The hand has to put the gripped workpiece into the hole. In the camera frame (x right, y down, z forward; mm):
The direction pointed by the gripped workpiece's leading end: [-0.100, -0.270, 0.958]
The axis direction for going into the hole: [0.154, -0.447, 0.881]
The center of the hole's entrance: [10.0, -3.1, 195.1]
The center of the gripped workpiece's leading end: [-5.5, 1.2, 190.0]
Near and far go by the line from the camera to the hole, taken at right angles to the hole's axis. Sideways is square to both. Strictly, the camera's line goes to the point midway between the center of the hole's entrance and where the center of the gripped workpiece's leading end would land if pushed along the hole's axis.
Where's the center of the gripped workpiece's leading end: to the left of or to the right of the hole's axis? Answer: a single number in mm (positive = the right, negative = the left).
-13
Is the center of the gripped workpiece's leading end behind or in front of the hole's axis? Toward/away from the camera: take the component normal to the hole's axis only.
behind
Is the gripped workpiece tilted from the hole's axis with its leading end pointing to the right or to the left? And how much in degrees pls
left, 11 deg
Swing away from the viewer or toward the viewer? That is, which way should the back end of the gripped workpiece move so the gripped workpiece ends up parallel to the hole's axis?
away
